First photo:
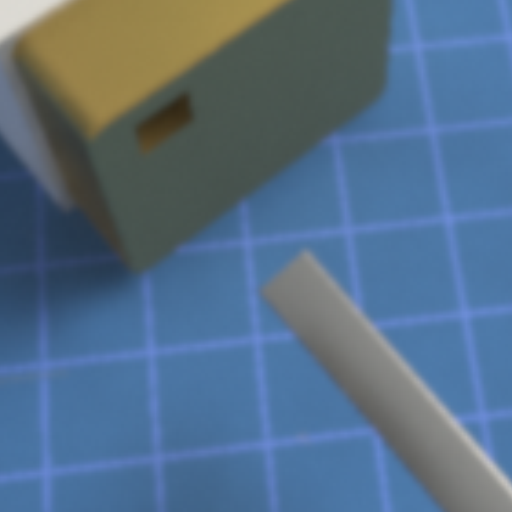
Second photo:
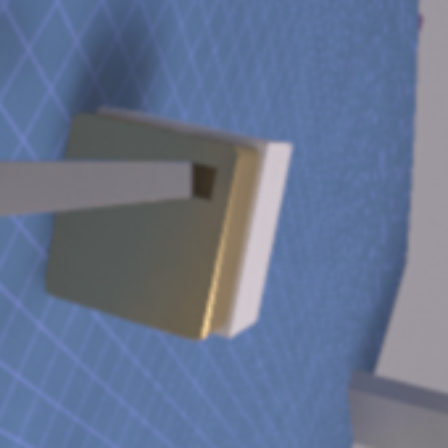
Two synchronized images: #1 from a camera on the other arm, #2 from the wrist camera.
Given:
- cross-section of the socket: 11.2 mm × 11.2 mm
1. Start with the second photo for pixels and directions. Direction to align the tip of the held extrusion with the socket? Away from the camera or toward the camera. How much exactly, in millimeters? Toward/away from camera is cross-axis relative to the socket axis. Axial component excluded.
7 mm away

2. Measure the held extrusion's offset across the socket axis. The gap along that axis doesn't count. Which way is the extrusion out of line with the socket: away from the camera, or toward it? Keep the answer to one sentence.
It is out of line toward the camera.

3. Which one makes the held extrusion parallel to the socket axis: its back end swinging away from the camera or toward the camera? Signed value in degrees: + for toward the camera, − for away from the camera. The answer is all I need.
-1

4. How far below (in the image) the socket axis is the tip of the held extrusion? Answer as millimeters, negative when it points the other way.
-1

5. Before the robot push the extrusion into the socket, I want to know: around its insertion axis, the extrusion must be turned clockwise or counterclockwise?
Clockwise

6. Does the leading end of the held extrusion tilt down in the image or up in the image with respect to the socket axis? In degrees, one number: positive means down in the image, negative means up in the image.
0
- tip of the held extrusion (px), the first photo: (288, 277)
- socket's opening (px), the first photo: (164, 123)
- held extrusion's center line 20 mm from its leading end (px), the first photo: (369, 372)
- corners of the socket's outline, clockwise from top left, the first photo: (134, 127), (188, 89), (193, 119), (142, 156)
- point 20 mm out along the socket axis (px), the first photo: (236, 204)
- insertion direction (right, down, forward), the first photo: [-0.65, -0.68, 0.34]
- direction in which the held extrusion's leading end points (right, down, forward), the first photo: [-0.64, -0.68, 0.36]
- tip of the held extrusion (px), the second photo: (175, 179)
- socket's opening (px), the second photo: (198, 180)
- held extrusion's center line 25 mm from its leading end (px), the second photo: (139, 181)
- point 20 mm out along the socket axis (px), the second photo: (175, 182)
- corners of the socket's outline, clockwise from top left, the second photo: (186, 160), (217, 167), (211, 201), (180, 193)
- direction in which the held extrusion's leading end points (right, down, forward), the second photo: [0.29, -0.03, 0.96]
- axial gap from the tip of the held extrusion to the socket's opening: 38 mm
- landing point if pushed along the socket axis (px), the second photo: (219, 176)
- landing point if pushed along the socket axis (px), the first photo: (146, 114)
